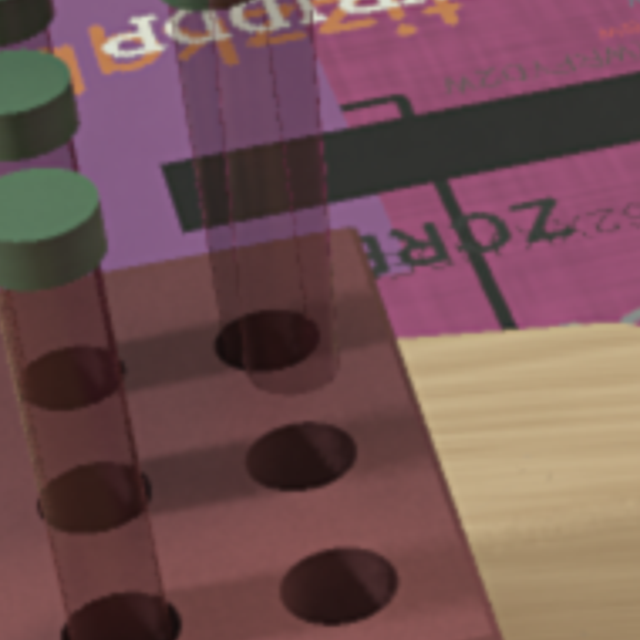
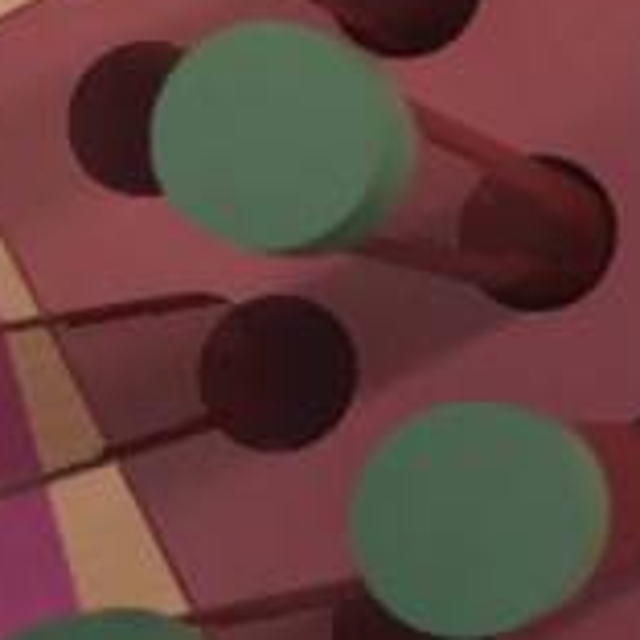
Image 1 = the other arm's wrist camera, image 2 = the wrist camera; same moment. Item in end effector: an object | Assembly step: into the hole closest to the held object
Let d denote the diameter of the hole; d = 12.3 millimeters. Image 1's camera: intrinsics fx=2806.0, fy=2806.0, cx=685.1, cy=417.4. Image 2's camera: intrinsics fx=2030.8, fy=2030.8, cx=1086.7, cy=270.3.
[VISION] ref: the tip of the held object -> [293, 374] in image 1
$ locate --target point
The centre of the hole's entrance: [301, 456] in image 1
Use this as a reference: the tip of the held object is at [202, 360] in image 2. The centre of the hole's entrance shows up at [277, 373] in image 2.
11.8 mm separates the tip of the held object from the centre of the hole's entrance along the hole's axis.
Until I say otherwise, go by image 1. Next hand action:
Swing the object's back end 3° left and 7° closer to the camera, pivoting on its tip. Shift the object 0.8 mm farther from the camera. Then guide it straight in.
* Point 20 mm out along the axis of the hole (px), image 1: [279, 307]
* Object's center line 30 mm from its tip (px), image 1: [270, 115]
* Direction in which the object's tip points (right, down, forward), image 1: [0.01, 0.87, 0.50]
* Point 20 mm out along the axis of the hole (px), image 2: [159, 365]
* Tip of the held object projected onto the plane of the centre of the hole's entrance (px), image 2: [268, 365]
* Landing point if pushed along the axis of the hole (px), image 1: [305, 460]
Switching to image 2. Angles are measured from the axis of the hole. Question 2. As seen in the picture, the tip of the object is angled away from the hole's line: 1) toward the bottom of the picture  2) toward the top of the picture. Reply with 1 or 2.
2
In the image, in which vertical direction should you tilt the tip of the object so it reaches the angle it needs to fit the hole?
Down
